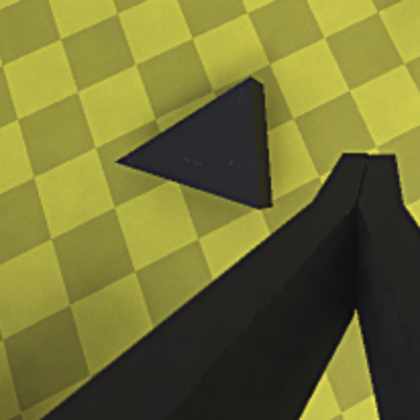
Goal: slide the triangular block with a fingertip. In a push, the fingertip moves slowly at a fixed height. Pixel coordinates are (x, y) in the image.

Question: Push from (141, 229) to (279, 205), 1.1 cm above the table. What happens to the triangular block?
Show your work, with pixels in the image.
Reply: In the image, it goes mostly right.
The center of mass is at (217, 149).
The push's line passes below the center of mass.
Pushing right, below the center of mass, turns it counterclockwise.
Answer: It slides, and turns counterclockwise by about 20° (seen from above).
